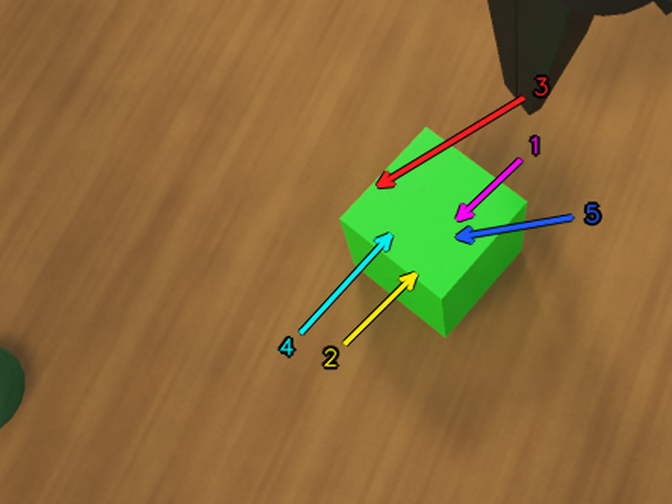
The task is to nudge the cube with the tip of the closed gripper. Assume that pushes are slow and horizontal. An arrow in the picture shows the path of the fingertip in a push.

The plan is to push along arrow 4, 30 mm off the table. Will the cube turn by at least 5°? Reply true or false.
true
